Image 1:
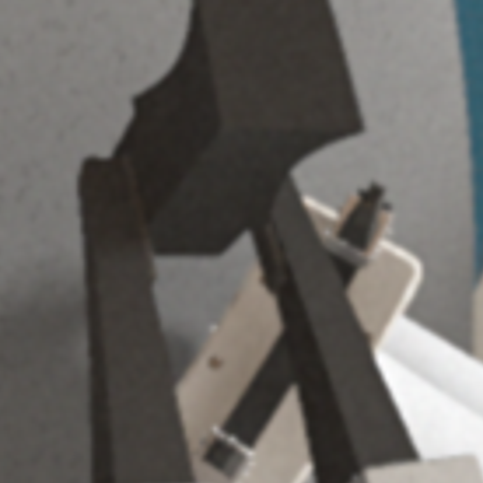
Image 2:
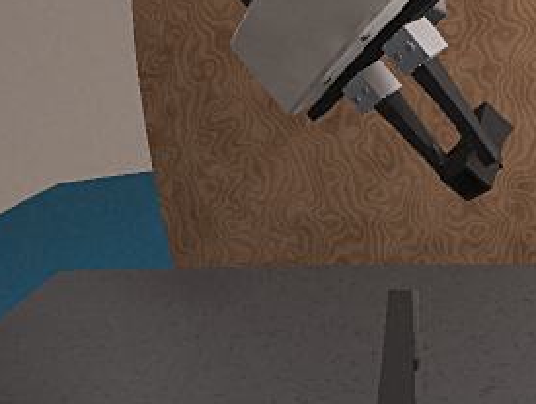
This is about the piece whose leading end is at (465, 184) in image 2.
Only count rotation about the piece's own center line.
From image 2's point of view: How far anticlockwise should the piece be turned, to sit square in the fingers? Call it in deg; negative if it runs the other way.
0
